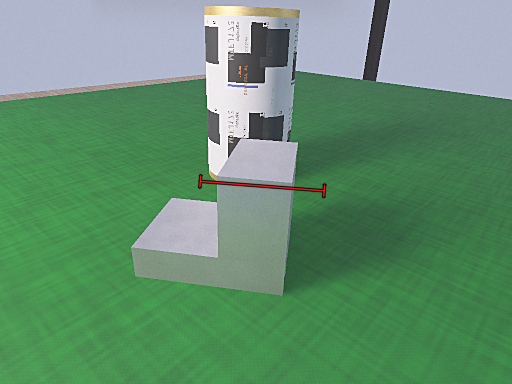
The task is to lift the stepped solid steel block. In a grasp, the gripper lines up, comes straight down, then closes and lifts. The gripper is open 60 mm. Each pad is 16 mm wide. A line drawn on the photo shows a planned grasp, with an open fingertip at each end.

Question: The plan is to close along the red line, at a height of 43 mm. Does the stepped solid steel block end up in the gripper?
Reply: Yes
